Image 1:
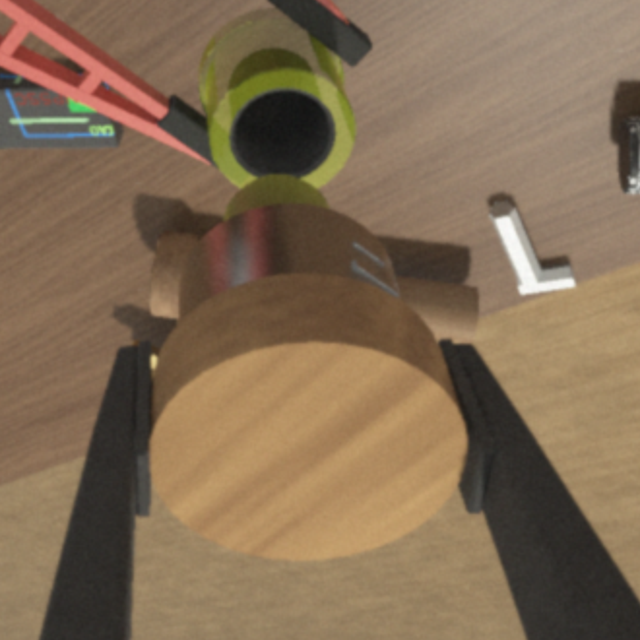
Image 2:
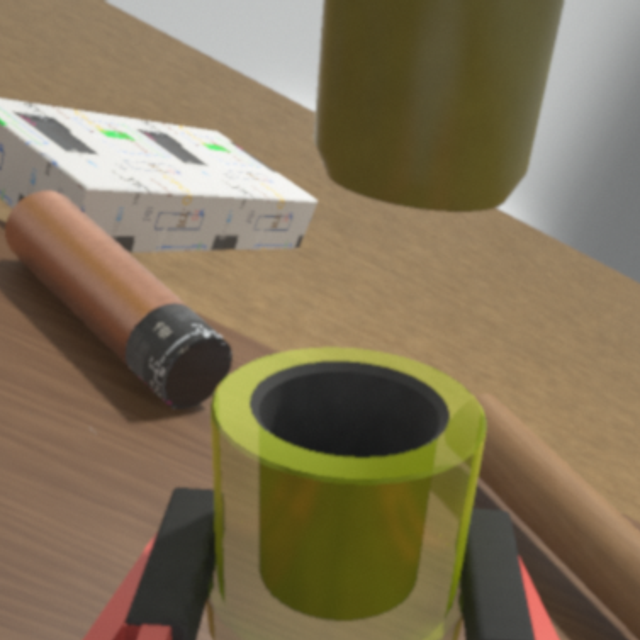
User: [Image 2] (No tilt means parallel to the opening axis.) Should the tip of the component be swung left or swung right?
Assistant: It should be swung right.
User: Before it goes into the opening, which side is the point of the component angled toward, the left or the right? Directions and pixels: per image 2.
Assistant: It's angled toward the left.
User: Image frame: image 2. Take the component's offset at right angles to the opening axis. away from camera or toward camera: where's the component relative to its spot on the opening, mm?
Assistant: toward camera, 0.7 mm
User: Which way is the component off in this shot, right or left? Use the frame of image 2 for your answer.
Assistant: It's off to the right.
